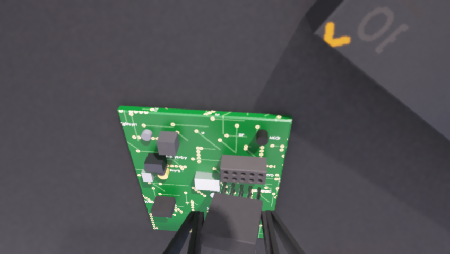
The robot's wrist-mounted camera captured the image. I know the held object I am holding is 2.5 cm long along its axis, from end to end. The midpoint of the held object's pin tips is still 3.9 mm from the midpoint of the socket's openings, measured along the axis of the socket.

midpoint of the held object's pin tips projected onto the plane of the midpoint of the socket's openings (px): (242, 181)
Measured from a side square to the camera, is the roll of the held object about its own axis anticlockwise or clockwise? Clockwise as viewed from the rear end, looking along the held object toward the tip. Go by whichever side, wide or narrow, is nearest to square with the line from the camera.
anticlockwise
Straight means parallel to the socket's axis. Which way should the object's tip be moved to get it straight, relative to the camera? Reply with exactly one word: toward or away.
toward
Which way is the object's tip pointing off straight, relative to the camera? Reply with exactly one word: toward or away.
away
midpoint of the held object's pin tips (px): (241, 188)
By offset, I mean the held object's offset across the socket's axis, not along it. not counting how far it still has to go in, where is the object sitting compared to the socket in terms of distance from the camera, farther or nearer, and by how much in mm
farther, 2.5 mm
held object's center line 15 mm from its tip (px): (234, 219)
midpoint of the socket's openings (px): (243, 177)
